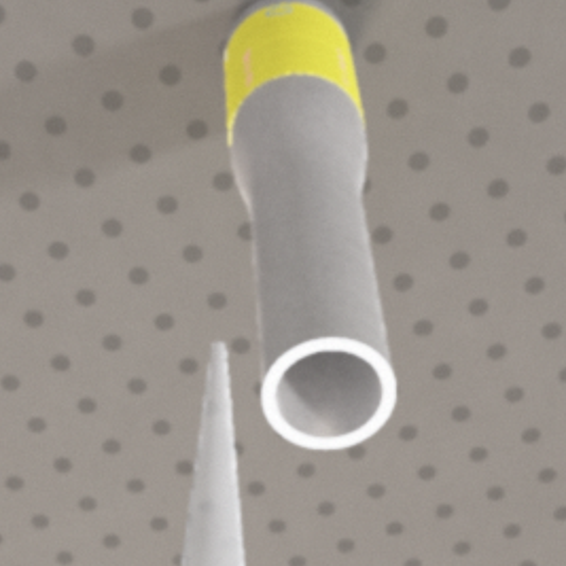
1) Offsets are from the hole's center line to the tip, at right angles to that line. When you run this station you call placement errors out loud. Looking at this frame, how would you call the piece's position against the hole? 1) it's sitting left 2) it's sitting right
1

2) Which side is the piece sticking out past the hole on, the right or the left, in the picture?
left

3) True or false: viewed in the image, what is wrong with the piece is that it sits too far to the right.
False

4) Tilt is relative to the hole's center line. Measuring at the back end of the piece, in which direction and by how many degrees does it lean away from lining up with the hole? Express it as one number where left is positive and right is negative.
+2.7°

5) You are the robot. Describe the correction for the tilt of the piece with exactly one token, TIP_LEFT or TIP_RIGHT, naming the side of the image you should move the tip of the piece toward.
TIP_LEFT

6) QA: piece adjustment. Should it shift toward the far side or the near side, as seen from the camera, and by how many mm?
Far side, 10.8 mm

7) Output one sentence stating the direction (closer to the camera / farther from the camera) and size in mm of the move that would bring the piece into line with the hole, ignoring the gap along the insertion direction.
Move it 10.8 mm farther from the camera.

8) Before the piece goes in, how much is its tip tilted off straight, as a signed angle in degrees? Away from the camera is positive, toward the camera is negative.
-6.8°
